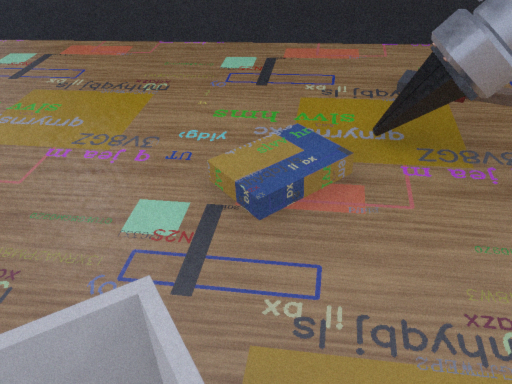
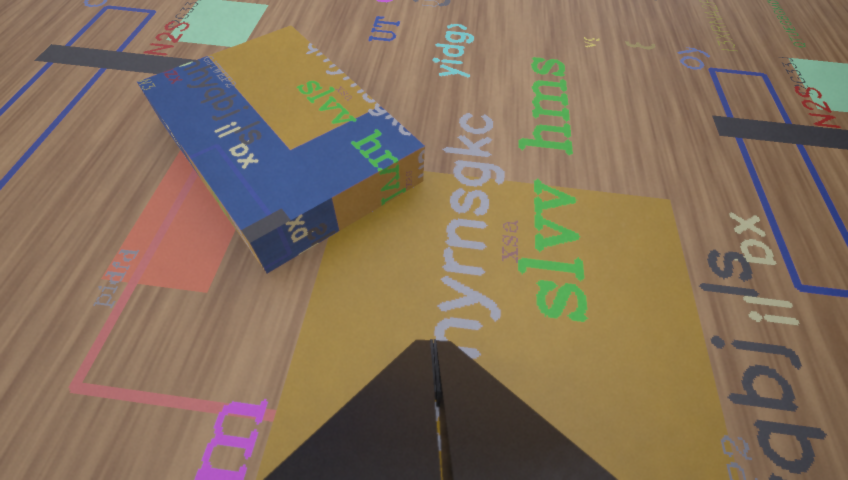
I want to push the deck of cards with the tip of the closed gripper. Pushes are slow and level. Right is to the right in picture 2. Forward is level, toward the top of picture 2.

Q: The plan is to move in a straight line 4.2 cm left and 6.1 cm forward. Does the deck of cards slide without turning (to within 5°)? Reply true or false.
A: true
